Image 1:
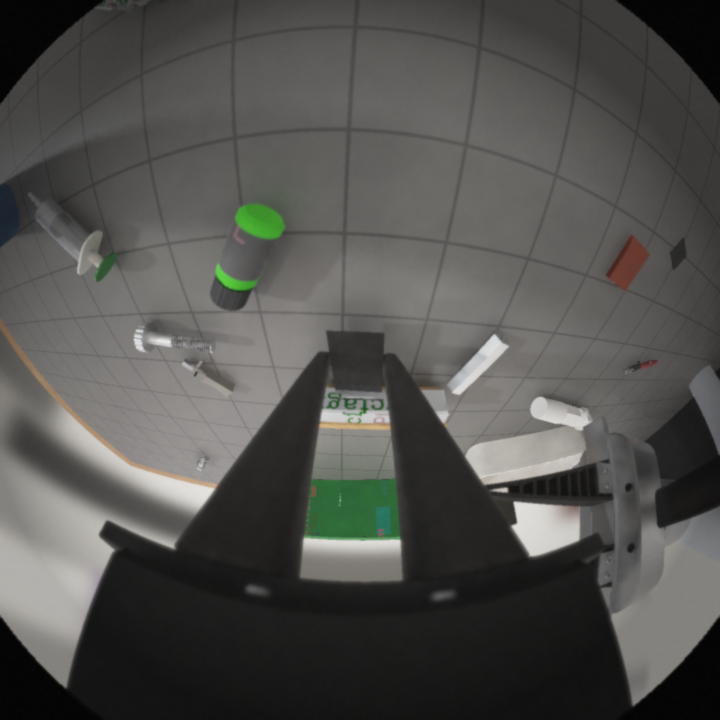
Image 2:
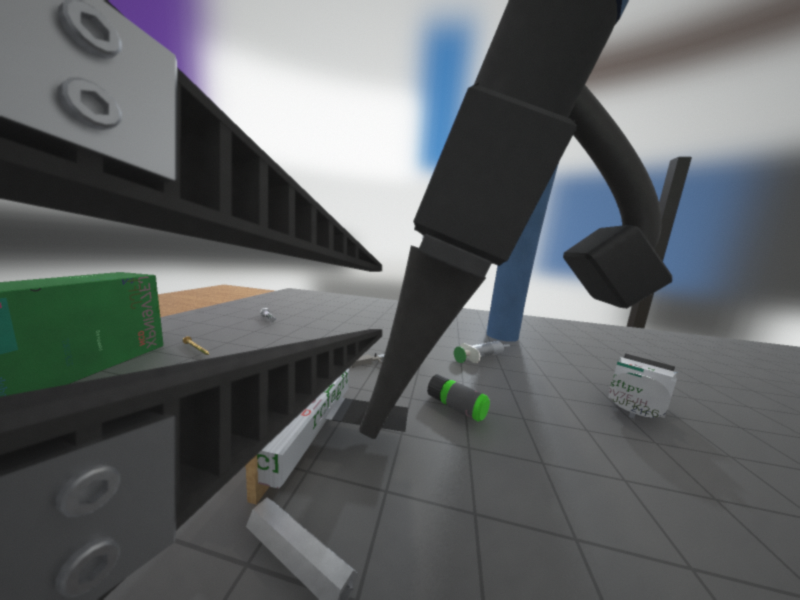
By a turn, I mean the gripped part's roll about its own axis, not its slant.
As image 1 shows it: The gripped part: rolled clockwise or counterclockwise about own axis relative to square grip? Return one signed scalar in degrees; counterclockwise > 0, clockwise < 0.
-5
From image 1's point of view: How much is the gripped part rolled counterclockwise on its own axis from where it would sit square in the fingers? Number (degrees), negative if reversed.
-5
